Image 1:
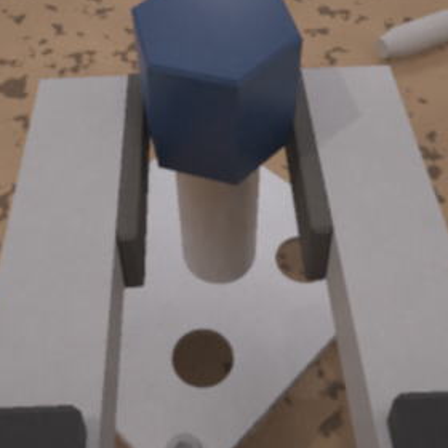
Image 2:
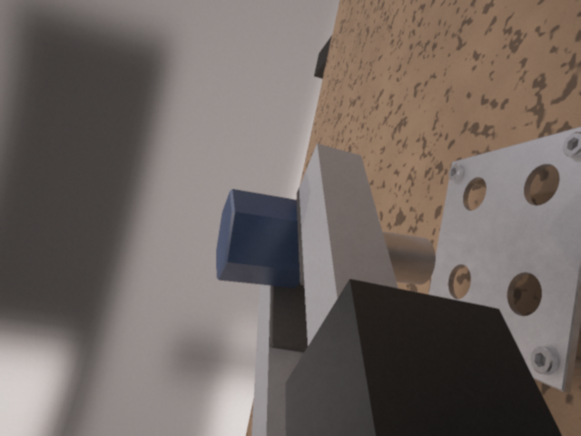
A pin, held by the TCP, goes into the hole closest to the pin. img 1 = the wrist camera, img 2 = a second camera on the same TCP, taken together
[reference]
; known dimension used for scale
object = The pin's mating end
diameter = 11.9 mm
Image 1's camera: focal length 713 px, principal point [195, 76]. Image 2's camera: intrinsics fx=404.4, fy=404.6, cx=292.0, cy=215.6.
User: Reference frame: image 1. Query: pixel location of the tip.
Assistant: [219, 250]

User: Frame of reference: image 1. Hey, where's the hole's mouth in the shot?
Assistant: [202, 357]

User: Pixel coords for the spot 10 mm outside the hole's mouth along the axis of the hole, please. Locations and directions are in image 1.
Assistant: [201, 330]

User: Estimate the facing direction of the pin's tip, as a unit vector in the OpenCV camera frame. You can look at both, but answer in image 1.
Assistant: [0.03, 0.69, 0.72]

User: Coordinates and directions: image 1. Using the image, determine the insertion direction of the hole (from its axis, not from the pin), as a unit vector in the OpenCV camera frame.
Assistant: [0.03, 0.76, 0.65]

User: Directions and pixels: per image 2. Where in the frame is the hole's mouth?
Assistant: [523, 294]

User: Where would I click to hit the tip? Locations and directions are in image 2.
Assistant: [420, 261]

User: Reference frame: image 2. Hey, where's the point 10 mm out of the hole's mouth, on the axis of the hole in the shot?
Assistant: [492, 287]

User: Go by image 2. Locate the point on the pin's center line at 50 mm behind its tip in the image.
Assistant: [223, 234]

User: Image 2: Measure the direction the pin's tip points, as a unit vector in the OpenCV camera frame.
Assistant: [0.95, 0.15, 0.29]

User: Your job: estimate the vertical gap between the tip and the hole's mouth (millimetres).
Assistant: 34.1 mm

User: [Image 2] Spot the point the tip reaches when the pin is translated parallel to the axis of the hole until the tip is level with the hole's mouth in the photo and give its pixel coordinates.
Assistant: [532, 285]

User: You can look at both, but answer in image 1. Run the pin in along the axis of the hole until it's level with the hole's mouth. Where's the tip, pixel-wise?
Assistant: [221, 356]

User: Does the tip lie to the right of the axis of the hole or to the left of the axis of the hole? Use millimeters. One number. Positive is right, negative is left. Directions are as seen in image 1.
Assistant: 3.6

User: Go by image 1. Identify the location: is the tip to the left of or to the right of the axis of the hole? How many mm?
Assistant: right, 3.6 mm

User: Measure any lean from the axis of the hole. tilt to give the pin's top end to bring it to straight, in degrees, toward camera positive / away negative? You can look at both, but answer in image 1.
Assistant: -6°

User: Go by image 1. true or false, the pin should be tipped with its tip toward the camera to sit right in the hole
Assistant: true

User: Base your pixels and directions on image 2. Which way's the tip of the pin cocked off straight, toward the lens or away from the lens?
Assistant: Away
